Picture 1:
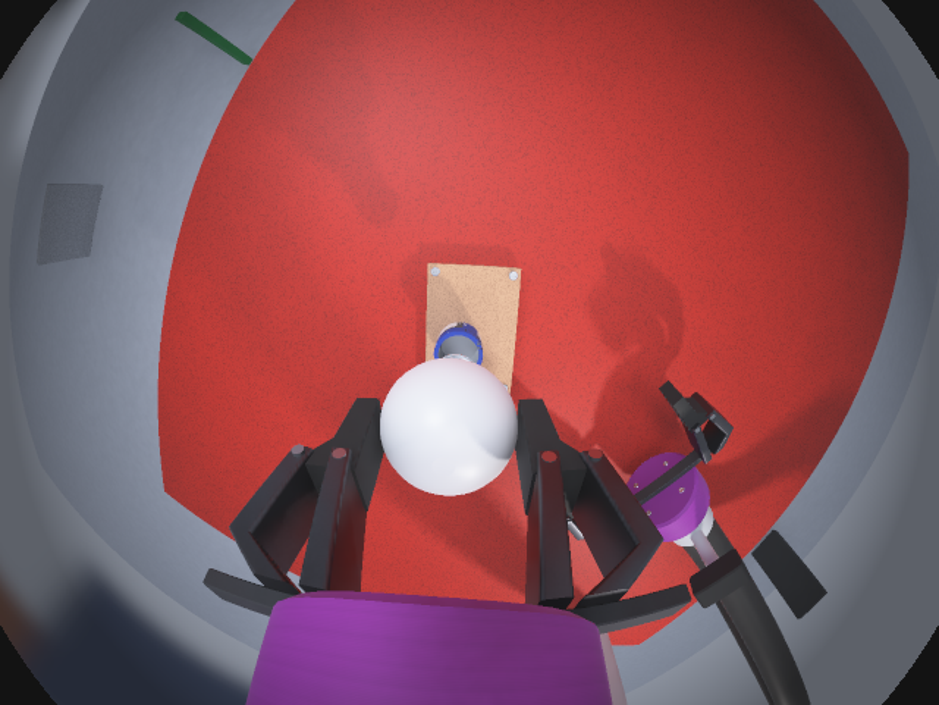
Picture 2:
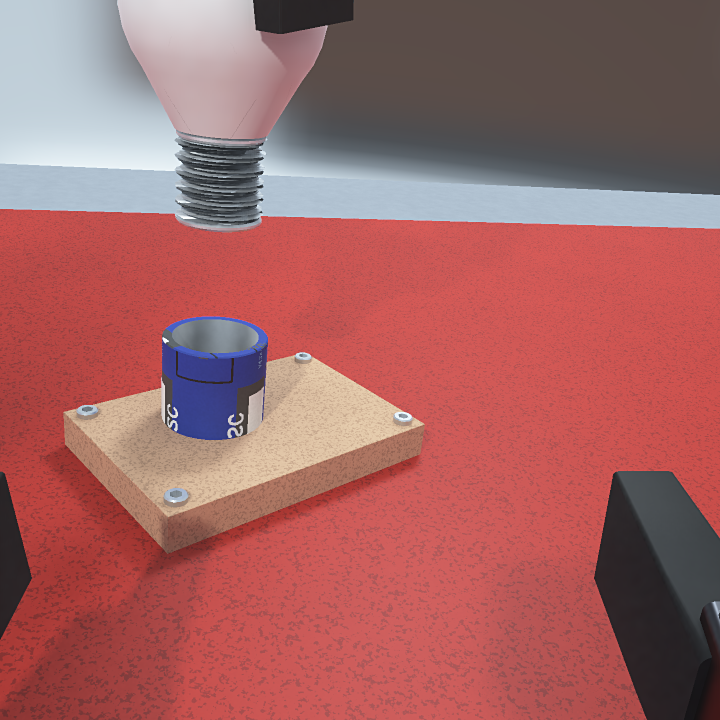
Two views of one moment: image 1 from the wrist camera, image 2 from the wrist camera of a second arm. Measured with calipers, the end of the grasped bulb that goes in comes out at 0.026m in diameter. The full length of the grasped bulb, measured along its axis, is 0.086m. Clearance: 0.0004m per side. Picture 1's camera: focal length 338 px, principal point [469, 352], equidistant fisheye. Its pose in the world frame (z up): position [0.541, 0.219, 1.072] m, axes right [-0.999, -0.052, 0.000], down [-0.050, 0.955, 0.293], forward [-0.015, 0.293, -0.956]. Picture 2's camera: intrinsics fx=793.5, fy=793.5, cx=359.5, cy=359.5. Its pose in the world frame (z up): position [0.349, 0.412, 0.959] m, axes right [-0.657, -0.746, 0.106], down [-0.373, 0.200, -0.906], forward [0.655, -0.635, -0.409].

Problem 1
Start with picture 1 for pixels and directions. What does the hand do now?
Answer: It's lined up and straight, so guide it straight in.
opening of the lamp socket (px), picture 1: [458, 355]
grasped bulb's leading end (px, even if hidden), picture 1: [455, 374]
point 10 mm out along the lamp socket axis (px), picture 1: [457, 359]
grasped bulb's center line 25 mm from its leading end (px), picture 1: [453, 393]
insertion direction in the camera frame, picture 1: [0.00, -0.29, 0.96]
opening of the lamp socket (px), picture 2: [215, 335]
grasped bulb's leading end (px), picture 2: [218, 221]
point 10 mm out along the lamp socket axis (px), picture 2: [216, 305]
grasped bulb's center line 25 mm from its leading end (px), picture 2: [221, 134]
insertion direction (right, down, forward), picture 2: [-0.11, 0.91, 0.41]
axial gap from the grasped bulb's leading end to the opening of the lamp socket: 36.5 mm
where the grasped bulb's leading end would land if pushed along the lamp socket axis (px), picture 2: [214, 335]
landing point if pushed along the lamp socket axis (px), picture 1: [457, 355]
